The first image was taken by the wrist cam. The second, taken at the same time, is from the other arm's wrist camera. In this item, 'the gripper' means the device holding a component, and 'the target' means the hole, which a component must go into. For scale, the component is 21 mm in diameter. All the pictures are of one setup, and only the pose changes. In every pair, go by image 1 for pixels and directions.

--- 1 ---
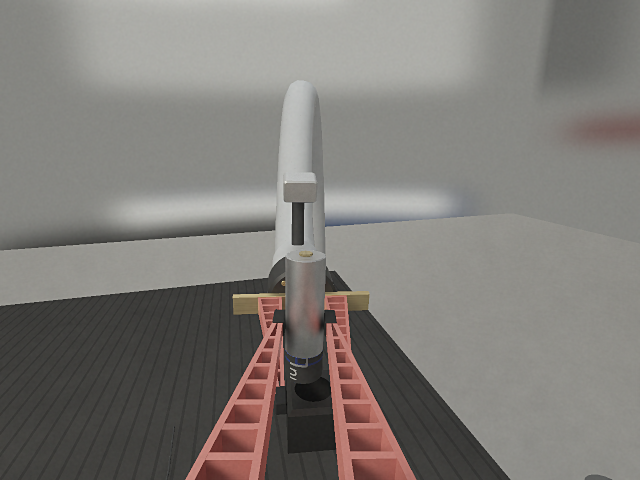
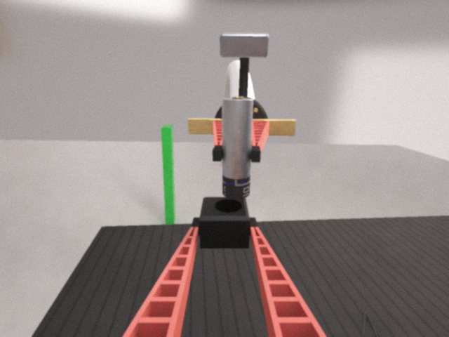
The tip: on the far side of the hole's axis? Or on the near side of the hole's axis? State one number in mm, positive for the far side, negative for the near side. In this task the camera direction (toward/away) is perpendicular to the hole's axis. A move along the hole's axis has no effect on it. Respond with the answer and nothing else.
-0.2

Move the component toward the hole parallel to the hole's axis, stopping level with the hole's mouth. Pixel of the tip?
[303, 388]

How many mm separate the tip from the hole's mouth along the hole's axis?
10.8 mm

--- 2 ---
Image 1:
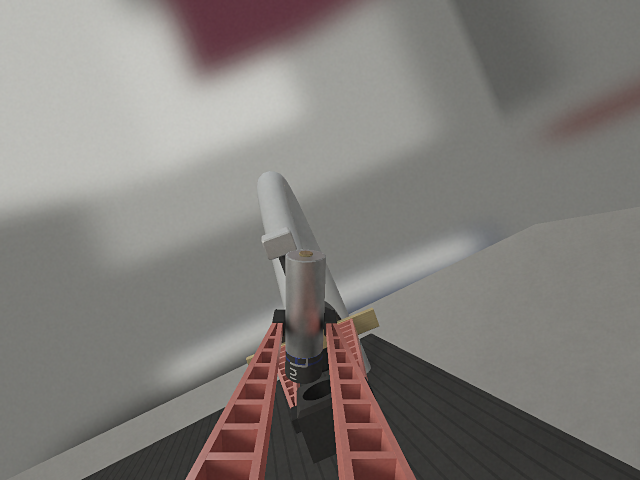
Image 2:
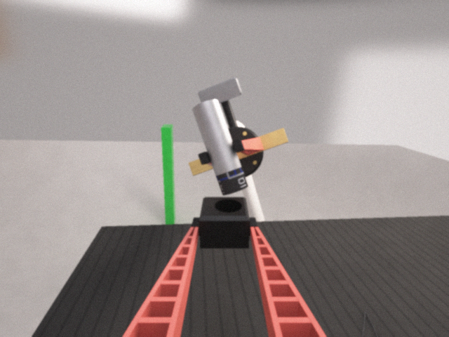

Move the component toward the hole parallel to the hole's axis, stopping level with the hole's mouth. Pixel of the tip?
[311, 393]

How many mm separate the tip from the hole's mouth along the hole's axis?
12.7 mm
